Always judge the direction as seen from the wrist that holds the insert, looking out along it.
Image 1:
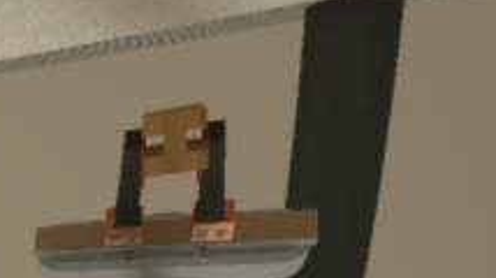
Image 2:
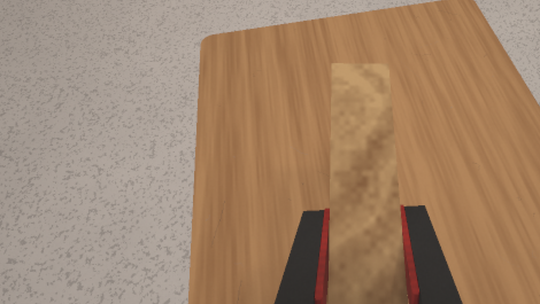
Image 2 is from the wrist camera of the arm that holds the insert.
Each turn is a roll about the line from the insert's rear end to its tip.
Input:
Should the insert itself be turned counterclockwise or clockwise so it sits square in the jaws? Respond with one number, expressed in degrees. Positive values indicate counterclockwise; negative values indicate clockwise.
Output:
4

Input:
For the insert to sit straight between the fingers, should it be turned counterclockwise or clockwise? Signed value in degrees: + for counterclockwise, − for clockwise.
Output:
4
